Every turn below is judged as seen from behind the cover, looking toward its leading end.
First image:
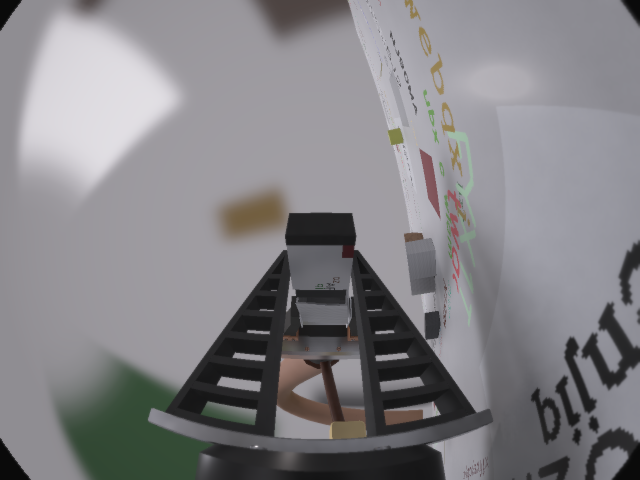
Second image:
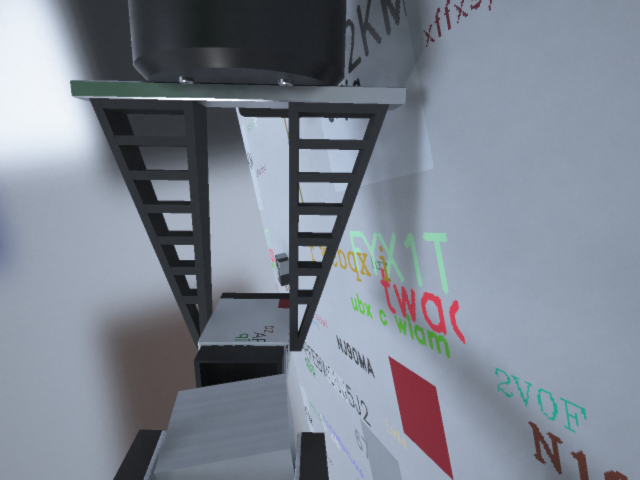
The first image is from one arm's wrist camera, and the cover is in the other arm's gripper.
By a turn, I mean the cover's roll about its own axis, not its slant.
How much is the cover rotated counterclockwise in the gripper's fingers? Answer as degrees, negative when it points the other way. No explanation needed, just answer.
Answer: +7
